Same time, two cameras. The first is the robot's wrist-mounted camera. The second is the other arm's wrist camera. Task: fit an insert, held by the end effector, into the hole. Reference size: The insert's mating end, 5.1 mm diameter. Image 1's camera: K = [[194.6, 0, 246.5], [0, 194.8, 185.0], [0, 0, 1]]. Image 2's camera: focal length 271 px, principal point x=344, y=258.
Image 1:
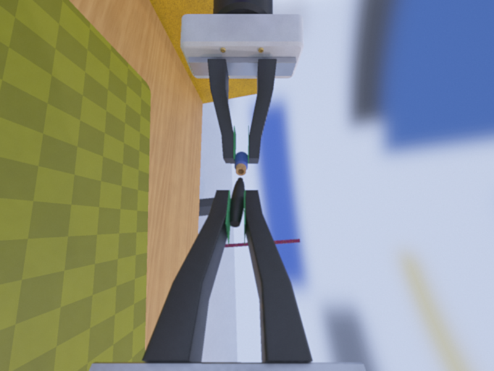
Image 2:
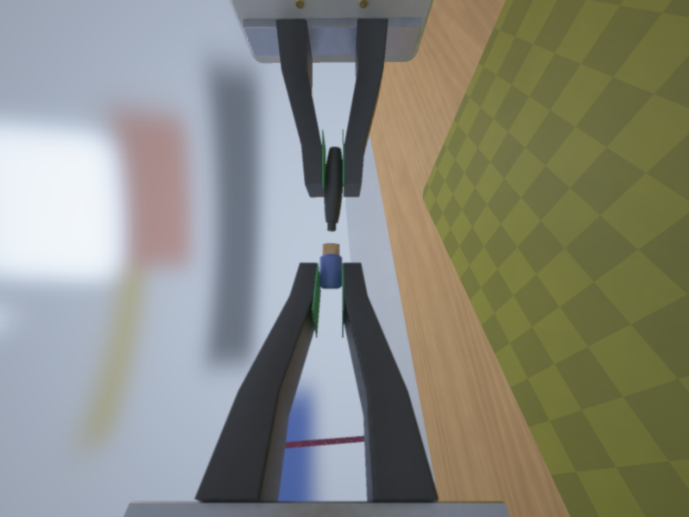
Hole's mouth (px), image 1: x=240, y=171
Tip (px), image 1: x=240, y=179
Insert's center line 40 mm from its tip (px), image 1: x=235, y=216
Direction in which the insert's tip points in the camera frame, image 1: [0.05, -0.66, 0.75]
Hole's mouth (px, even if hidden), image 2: x=331, y=244
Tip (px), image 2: x=331, y=230
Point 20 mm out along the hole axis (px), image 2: x=331, y=208
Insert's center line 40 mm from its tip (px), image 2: x=334, y=160
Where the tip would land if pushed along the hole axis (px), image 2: x=331, y=244
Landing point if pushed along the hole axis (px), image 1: x=240, y=173
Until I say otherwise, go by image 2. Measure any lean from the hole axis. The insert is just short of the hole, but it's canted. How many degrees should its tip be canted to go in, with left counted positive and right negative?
-2°
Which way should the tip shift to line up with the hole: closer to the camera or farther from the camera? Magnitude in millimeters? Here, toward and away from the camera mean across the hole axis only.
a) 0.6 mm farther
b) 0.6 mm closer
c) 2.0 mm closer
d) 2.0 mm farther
c
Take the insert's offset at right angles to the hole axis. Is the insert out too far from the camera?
Yes
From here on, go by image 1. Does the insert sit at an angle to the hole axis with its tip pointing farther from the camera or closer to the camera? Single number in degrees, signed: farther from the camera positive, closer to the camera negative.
1
